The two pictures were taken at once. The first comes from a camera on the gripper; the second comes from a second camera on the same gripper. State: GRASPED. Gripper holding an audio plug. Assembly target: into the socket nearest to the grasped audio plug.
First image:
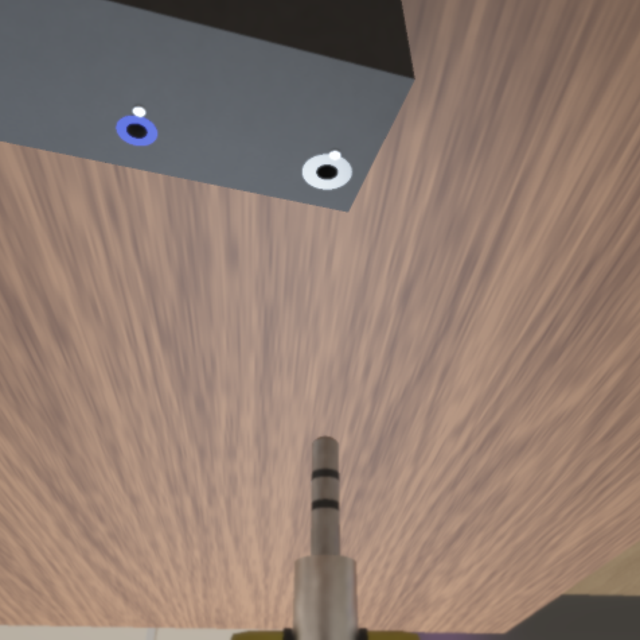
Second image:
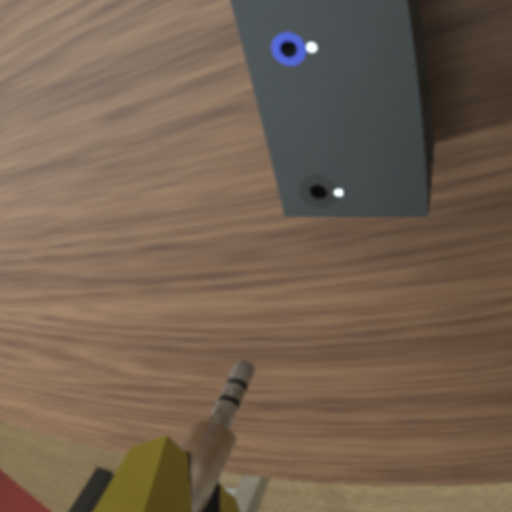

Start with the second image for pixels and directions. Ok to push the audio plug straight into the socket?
Yes. It's lined up and straight, so slide it straight in.
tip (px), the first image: (325, 439)
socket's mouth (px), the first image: (327, 172)
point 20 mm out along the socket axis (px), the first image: (327, 256)
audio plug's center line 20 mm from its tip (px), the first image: (325, 627)
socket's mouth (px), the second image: (318, 191)
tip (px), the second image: (246, 364)
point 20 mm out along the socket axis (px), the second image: (296, 249)
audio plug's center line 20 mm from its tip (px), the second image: (199, 464)
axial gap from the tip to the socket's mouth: 50 mm
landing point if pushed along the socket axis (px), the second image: (317, 190)
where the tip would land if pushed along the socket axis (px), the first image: (325, 172)
